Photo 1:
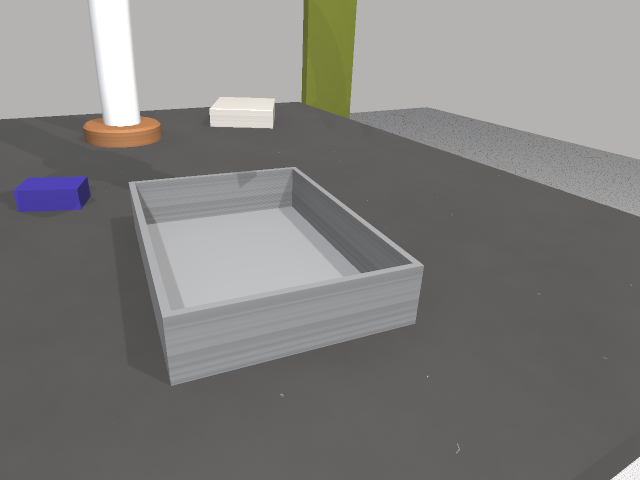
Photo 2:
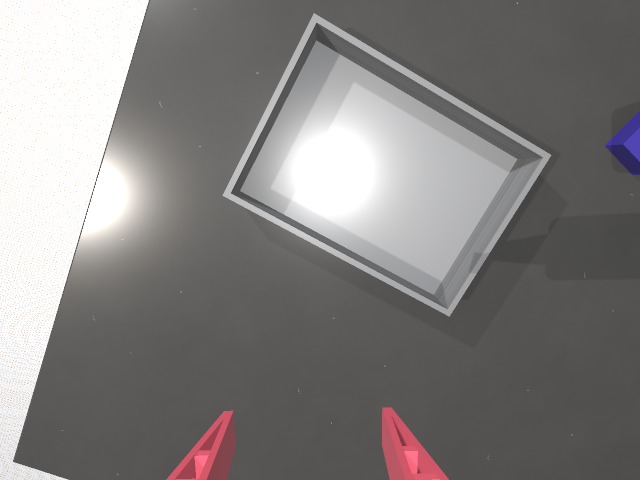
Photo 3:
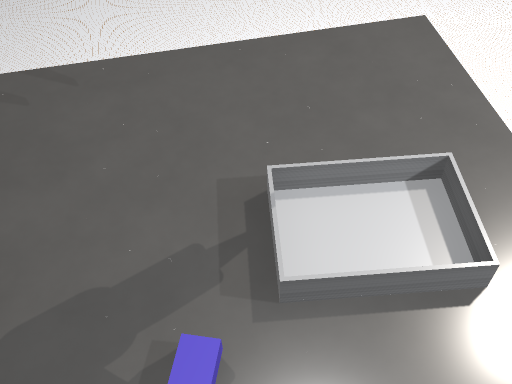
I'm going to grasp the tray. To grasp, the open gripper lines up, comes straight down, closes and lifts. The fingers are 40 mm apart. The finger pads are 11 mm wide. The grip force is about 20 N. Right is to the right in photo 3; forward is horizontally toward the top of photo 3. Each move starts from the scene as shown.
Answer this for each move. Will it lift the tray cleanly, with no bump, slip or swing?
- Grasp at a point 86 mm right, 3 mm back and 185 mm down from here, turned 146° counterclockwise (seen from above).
No.
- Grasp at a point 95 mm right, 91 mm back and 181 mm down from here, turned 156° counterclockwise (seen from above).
Yes.
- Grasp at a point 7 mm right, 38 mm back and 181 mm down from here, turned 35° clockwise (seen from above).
No.
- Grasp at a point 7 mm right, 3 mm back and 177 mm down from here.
No.
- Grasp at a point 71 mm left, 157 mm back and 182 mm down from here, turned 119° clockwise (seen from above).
Yes.
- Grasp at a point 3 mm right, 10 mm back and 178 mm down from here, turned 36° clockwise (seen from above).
No.
